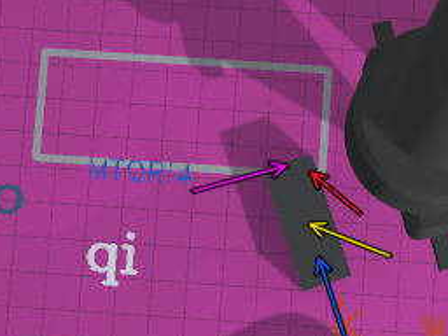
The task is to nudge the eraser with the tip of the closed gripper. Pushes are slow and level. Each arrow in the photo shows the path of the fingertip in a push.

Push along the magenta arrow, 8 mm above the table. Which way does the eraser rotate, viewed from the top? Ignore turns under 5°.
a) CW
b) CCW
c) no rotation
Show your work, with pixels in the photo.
The push goes from (193, 191) to (285, 166).
In the photo, it goes mostly right.
The center of mass is at (307, 222).
The push's line passes above the center of mass.
Pushing right, above the center of mass, turns it clockwise.
Answer: a
